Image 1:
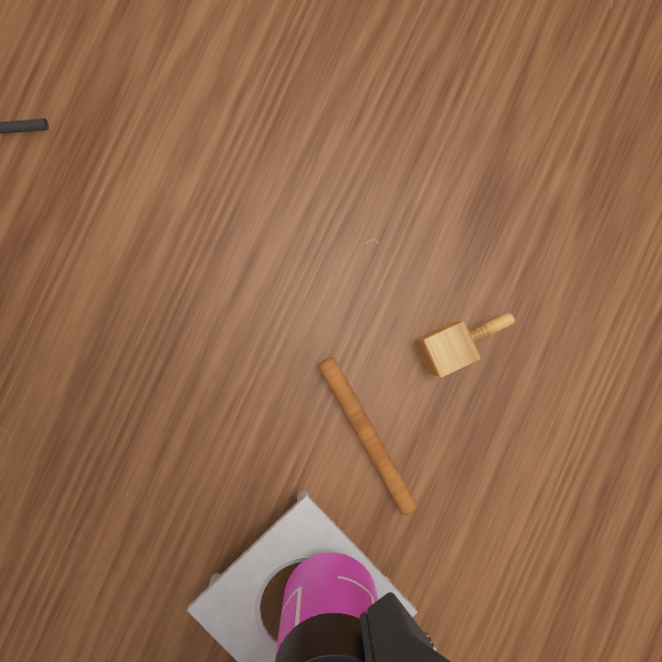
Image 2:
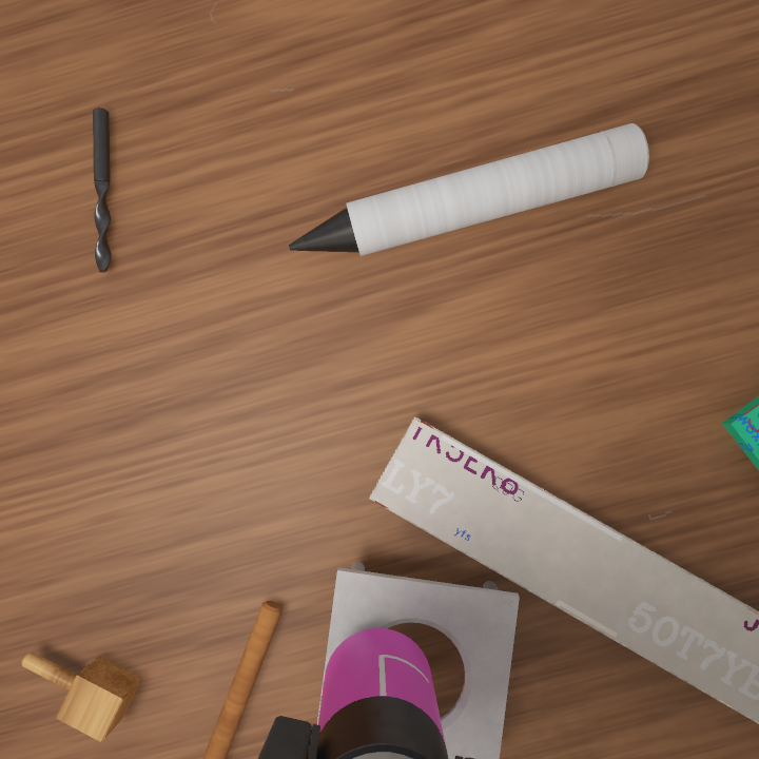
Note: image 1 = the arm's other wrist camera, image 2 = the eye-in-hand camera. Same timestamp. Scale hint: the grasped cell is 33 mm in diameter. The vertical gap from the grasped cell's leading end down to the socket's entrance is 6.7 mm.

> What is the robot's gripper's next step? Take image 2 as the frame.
Swing the grasped cell's rear end 3 degrees to the left and 2 degrees toward the viewer, pivoting on its tip. Shift the grasped cell 11 mm to the right and 1 mm away from the viewer. Then slide it straight in.

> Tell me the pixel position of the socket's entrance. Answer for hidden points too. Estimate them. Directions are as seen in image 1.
(306, 609)

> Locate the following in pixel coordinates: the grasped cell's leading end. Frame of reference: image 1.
(330, 598)

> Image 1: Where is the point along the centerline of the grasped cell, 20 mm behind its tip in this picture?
(331, 629)

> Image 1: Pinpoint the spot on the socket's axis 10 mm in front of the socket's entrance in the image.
(307, 623)

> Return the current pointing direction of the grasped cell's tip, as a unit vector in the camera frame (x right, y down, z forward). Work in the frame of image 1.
[-0.02, -0.02, 1.00]

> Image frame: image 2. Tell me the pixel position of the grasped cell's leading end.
(377, 680)

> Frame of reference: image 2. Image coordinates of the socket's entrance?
(412, 677)

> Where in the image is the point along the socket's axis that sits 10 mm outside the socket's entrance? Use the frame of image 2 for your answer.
(412, 692)

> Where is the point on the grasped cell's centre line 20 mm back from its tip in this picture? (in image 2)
(379, 715)

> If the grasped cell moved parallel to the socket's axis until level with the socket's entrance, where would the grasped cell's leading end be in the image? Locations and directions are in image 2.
(378, 671)

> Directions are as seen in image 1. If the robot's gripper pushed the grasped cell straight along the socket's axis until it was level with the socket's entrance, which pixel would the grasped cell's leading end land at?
(329, 589)

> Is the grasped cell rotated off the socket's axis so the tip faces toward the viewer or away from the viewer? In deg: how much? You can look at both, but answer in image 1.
0 degrees
